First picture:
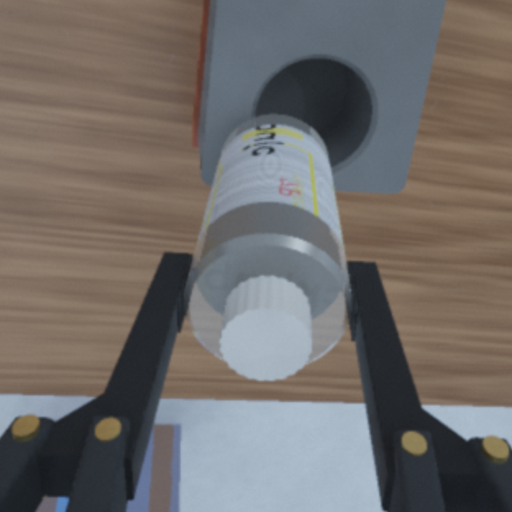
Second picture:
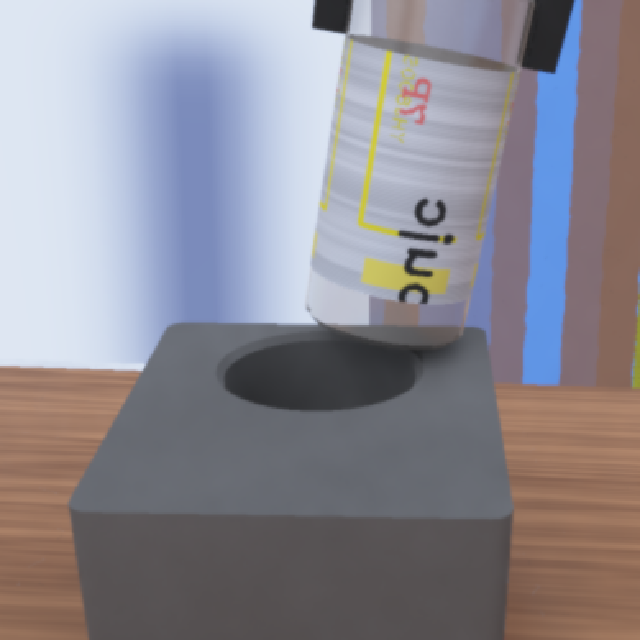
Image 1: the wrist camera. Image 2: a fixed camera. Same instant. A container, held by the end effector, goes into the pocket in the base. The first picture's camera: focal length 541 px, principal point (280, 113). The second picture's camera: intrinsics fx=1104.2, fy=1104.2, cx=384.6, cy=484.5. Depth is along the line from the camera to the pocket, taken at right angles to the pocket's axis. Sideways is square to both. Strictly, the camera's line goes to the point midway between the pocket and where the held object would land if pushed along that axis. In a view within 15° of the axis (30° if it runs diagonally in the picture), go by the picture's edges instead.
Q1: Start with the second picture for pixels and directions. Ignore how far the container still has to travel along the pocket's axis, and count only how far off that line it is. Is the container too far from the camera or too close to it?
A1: Too far from the camera, by 17.8 mm.
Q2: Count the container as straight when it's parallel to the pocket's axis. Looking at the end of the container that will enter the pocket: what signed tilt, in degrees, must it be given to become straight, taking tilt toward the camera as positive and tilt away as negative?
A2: -2°
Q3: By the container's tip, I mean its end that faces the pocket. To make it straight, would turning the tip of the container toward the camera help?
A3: No
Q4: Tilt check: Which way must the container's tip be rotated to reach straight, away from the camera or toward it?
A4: The tip must be rotated 2° away from the camera.
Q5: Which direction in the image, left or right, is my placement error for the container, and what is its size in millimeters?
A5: Right, 17.2 mm
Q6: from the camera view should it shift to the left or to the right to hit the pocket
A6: to the left
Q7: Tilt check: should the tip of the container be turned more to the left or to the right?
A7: right
